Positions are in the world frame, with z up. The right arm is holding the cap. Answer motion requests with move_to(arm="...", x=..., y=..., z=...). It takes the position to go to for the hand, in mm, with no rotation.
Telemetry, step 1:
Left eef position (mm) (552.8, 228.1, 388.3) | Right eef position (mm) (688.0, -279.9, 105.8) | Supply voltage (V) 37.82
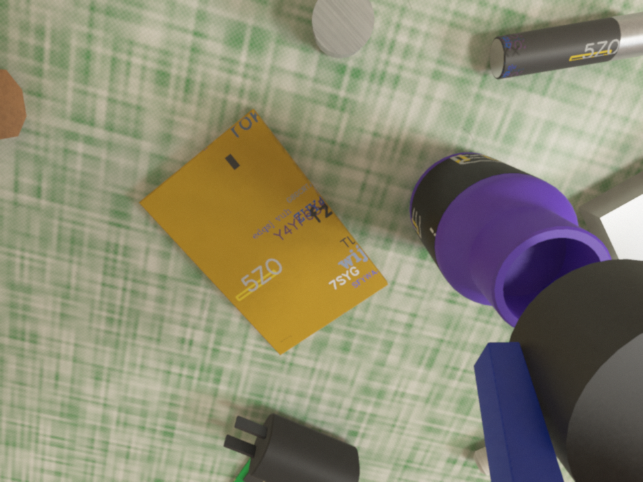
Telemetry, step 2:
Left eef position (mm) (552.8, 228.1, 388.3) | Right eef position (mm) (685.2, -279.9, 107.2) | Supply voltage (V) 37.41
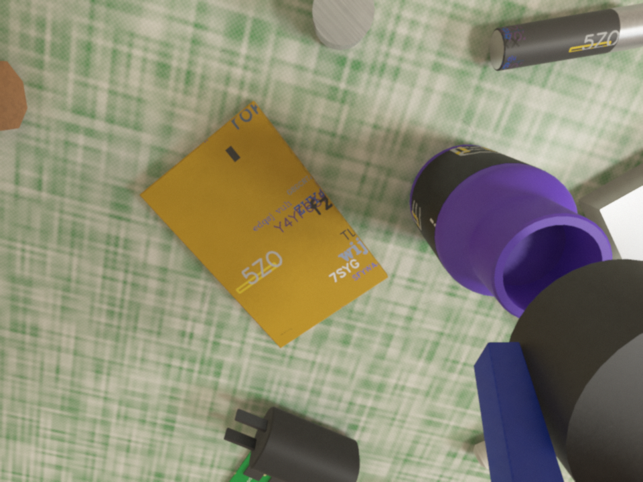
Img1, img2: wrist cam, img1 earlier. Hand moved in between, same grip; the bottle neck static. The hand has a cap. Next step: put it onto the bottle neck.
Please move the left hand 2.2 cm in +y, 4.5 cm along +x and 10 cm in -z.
move_to(arm="left", x=597.8, y=250.1, z=288.3)
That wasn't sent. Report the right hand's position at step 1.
(688.0, -279.9, 105.8)
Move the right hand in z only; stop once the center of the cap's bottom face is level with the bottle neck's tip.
move_to(arm="right", x=685.2, y=-279.9, z=76.8)
